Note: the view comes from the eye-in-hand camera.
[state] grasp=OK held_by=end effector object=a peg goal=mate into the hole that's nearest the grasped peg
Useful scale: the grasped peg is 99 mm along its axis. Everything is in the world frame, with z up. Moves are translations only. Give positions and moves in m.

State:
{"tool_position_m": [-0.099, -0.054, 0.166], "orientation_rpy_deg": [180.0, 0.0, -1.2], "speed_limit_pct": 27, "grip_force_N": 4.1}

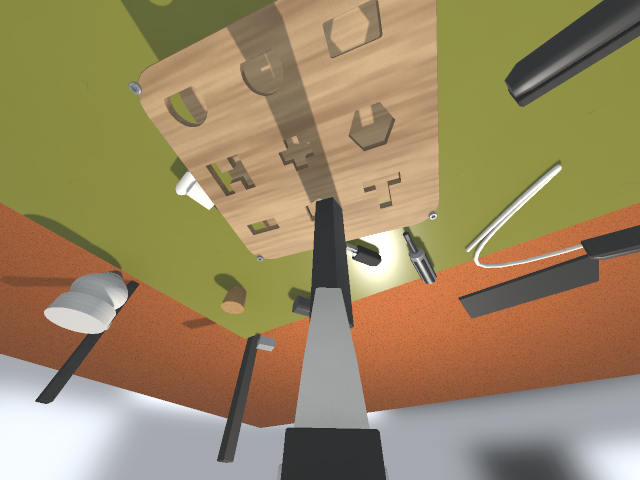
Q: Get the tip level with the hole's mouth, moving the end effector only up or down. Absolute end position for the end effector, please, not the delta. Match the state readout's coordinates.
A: [-0.099, -0.054, 0.166]

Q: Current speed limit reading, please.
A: 27%

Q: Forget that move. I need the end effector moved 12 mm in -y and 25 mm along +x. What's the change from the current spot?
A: [0.025, -0.012, 0.000]
